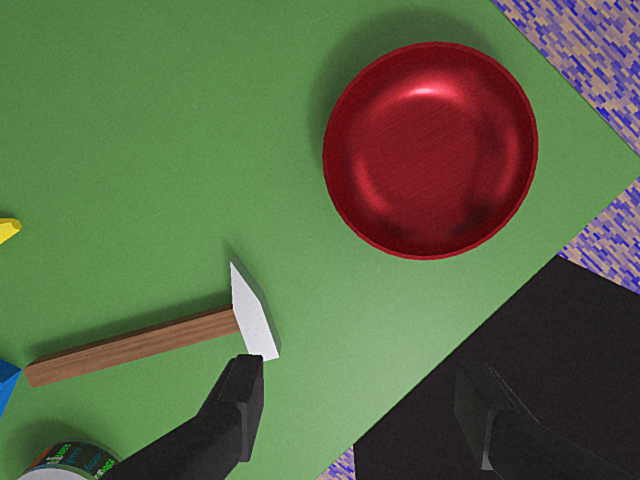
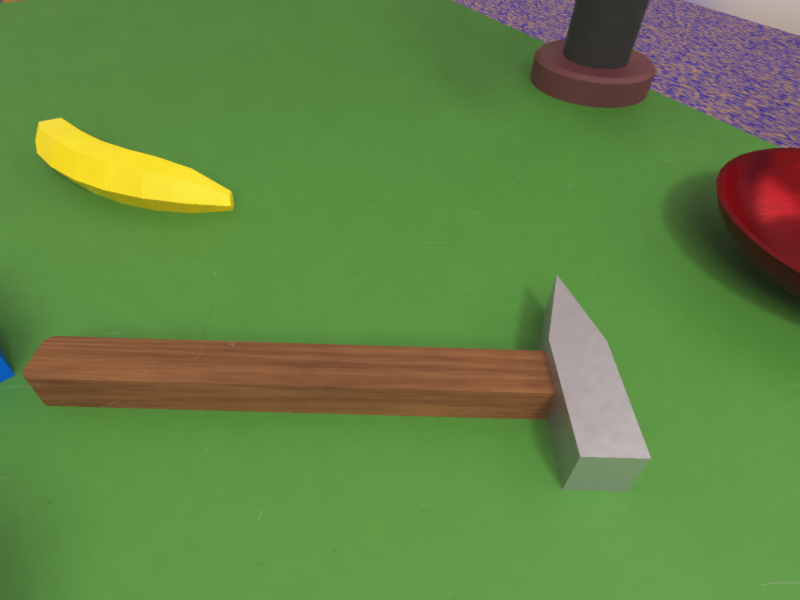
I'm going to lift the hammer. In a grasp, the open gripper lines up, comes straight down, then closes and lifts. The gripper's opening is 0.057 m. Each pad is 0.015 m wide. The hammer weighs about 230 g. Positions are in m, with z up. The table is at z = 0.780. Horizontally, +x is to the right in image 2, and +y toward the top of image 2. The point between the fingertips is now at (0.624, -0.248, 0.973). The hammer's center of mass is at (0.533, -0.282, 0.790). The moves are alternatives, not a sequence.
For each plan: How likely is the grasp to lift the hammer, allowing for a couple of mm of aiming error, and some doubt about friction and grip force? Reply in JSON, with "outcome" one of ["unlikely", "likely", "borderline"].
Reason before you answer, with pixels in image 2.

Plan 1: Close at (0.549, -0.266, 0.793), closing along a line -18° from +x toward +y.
Open fingertips: (500, 327) and (660, 367)
Their height above the table: 0.013 m
Way in: clear.
The fingers overlap it by 0.007 m from their tips.
Width at the pads: 0.021 m
Once gripped, the pads press on it about 10° from head-on.
Weight: about 230 g
Center of mass: (542, 386), 0.021 m horizontally from the middle of where it's gripped
The pads can hold that.
Answer: {"outcome": "likely"}

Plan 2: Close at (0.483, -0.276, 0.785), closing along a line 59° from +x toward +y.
Open fingertips: (350, 437) and (433, 328)
Their height above the table: 0.005 m
Way in: clear.
The fingers overlap it by 0.010 m from their tips.
Width at the pads: 0.028 m
Once gripped, the pads press on it head-on.
Weight: about 230 g
Center of mass: (542, 386), 0.052 m horizontally from the middle of where it's gripped
The pads can hold that.
Answer: {"outcome": "likely"}

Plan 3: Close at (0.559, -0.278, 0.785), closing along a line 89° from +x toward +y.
Open fingertips: (633, 460) and (588, 328)
Their height above the table: 0.005 m
Way in: a finger hits the hammer at (624, 438).
Answer: {"outcome": "unlikely"}

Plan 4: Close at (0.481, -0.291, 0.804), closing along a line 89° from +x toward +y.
Open fingertips: (389, 464) and (394, 313)
Their height above the table: 0.024 m
Way in: clear.
Between the pads: nothing. They close 0.009 m short of it.
Answer: {"outcome": "unlikely"}

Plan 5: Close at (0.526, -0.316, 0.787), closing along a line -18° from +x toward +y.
Open fingertips: (446, 456) and (637, 516)
Their height above the table: 0.007 m
Way in: clear.
The fingers overlap it by 0.013 m from their tips.
They only catch its edge, so the first finger pushes it aside.
Answer: {"outcome": "unlikely"}
